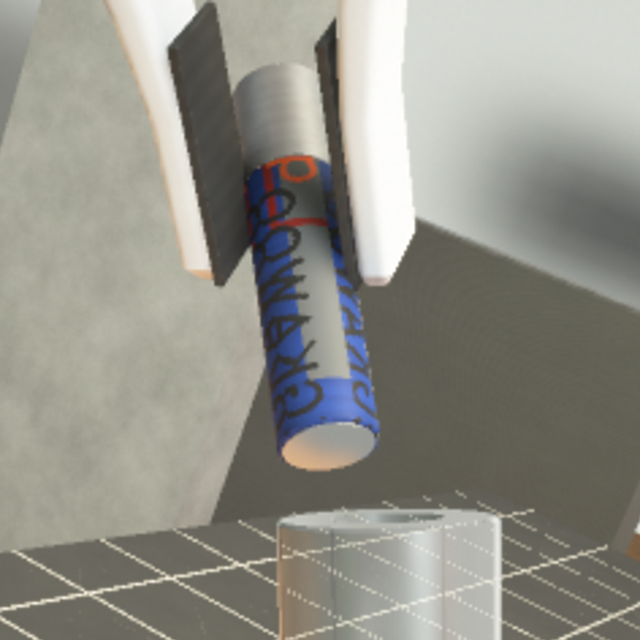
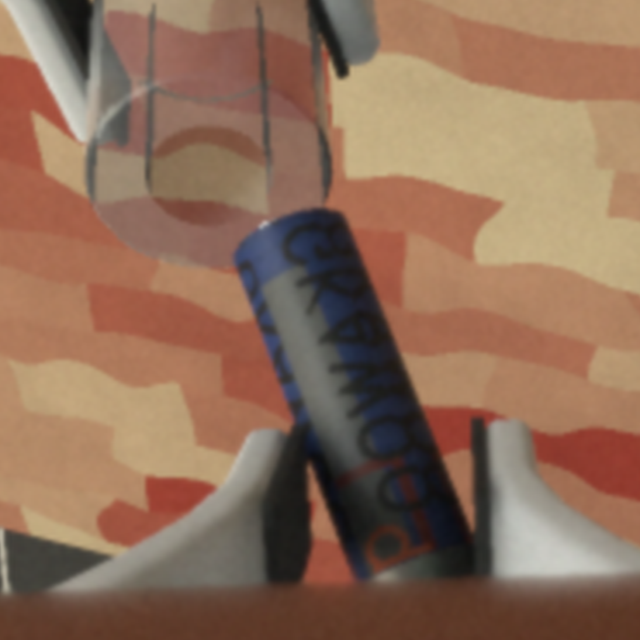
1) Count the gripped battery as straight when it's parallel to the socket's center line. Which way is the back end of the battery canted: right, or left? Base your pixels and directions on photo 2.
It's canted right.

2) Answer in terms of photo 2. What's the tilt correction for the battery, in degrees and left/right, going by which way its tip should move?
17° right

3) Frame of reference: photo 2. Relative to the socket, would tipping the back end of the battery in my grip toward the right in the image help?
No

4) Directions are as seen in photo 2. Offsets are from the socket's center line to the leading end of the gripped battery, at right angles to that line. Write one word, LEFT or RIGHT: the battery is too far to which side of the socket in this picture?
RIGHT

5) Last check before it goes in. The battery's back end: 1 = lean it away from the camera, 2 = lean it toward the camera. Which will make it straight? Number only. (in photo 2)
2

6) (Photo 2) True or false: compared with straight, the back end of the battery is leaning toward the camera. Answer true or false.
false

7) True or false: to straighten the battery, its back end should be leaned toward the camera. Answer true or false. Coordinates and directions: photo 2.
true

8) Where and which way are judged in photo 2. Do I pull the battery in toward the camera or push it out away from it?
Pull it in toward the camera, 1.5 mm.

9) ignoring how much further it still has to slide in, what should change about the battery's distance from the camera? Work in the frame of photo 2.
make it closer

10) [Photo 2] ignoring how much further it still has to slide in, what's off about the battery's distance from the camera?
it's too far
